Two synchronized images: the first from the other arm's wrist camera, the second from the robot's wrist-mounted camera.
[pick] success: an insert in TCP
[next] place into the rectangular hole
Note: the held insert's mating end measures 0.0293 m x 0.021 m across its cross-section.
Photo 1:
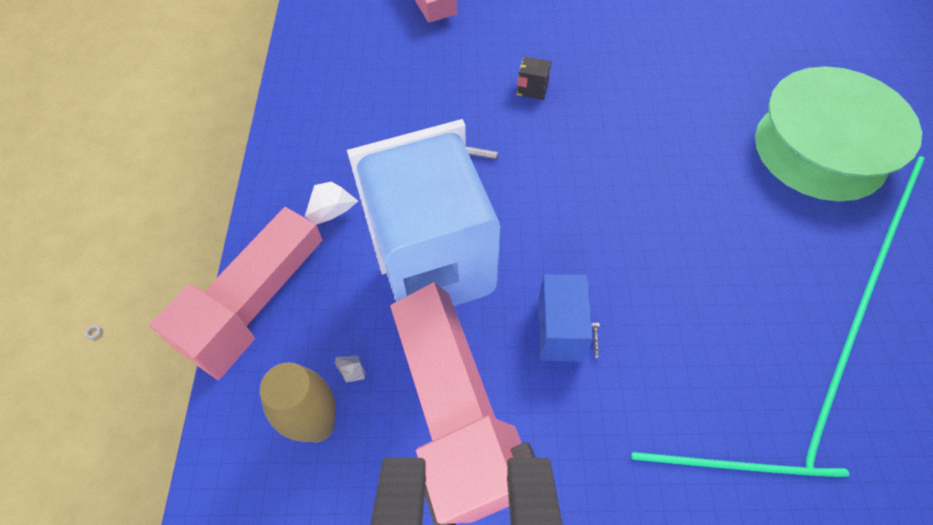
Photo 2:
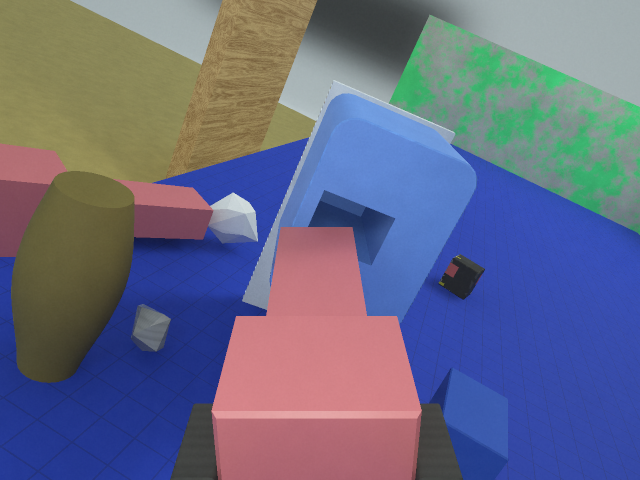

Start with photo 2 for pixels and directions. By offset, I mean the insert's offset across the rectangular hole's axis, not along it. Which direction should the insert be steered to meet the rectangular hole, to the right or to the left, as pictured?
It should be steered to the right.
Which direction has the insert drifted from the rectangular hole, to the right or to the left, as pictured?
It has drifted to the left.
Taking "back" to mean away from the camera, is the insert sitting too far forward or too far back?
too far back
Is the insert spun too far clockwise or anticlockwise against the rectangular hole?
anticlockwise
